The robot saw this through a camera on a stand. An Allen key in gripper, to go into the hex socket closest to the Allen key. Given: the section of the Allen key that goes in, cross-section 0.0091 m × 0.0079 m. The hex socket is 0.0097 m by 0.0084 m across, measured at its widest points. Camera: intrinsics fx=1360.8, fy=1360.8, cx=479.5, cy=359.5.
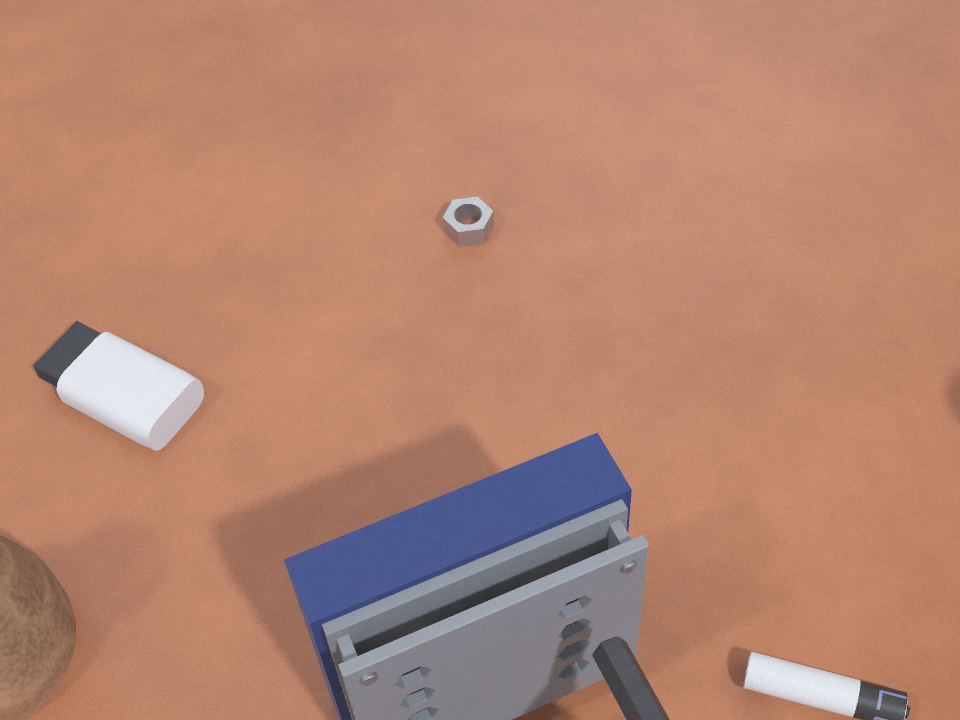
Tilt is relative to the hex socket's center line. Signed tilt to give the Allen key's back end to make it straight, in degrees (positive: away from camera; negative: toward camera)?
+6°

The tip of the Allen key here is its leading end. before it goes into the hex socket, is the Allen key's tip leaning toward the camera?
no

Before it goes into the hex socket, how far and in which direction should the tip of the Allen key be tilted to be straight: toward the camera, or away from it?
6° toward the camera

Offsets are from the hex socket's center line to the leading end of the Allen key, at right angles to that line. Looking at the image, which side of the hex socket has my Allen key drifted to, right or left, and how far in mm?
Right, 2.5 mm
